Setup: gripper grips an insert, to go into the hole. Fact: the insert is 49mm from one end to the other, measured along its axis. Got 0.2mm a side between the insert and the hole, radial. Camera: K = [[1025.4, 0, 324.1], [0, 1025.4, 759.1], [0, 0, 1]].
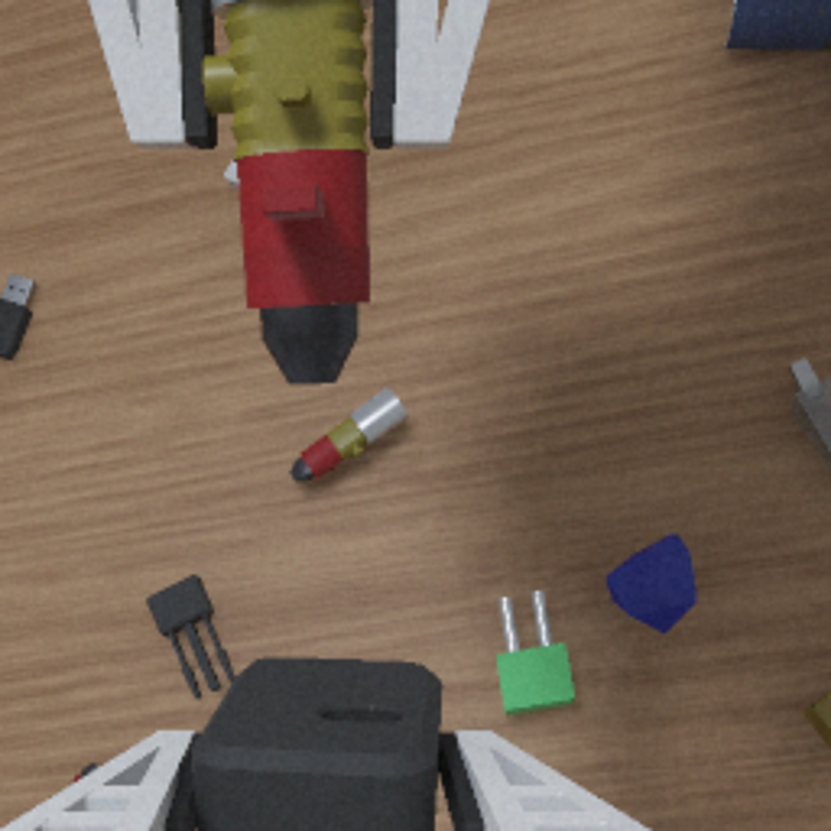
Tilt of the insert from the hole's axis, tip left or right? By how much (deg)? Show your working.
Tip at x=312, y=383
30 mm back along its center line: x=295, y=23
If it were straight, that would be at x=309, y=22
The difference has a component of 14.2 px left
At about 11.3 px/mm, that's 14.2 / 11.3 = 1.3 mm
Its back end leans asin(1.3 / 30) = 2° that way, so its tip points right
Answer: right, 2°

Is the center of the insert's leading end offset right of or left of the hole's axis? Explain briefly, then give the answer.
Tip at x=312, y=383, hole at x=361, y=712
Gap along the axis ≈ 39.1 mm
Pushed straight in, it lands at x=315, y=742
Its miss has a component of 46.0 px left
Scale that way ≈ 8.34 px/mm
Offset = 46.0 / 8.34 = 5.5 mm
Answer: left

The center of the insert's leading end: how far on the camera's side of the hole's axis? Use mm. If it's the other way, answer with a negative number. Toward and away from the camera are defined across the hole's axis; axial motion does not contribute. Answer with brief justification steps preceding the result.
Tip at x=312, y=383, hole at x=361, y=712
Gap along the axis ≈ 39.1 mm
Pushed straight in, it lands at x=315, y=742
Its miss has a component of 29.7 px toward the camera
Scale that way ≈ 3.14 px/mm
Offset = 29.7 / 3.14 = 9.5 mm
Answer: +9.5

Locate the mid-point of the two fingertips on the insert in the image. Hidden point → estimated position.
x=291, y=145

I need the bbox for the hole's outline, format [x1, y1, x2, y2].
[321, 704, 401, 721]

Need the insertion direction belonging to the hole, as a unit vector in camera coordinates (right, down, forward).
[0.00, 0.91, 0.41]

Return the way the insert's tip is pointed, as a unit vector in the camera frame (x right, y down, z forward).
[0.05, 0.92, 0.40]

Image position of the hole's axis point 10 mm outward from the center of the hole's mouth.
x=362, y=635
